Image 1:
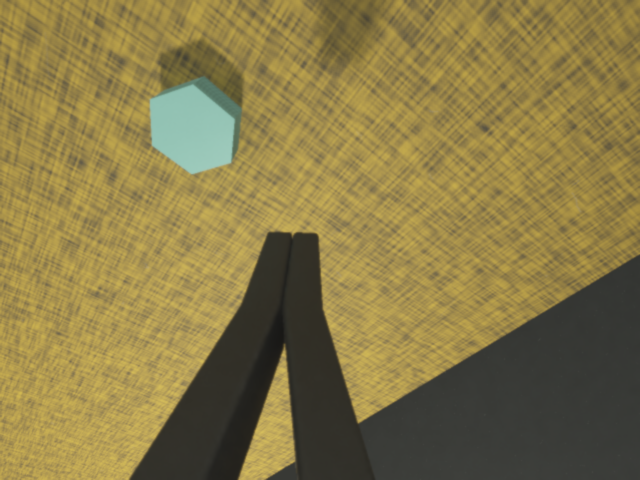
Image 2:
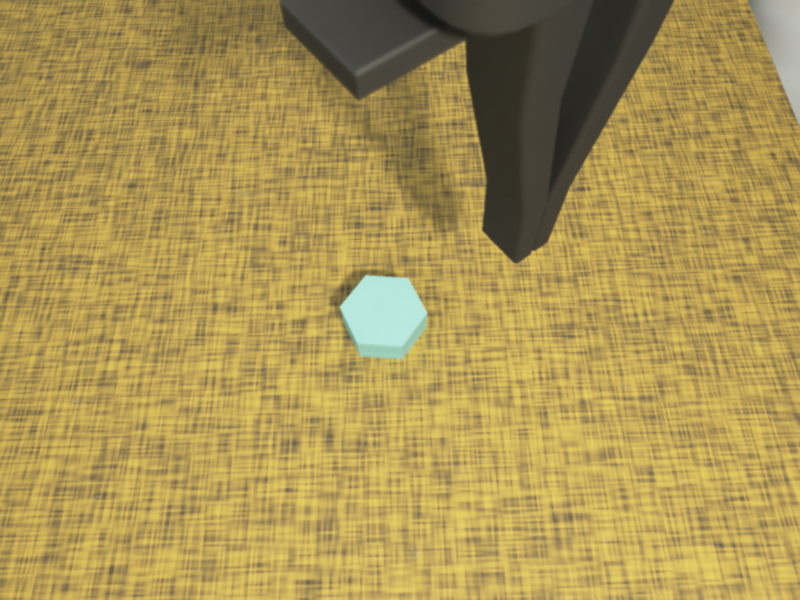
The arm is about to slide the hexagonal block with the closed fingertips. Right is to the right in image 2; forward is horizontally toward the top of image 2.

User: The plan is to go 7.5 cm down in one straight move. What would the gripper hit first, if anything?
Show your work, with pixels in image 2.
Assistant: Path of the gripper's tip: [514, 234] to [491, 327]
Height above the table: 5.7 cm to -1.8 cm
After 5.8 cm, a finger hits the table at [484, 296].
Answer: The table
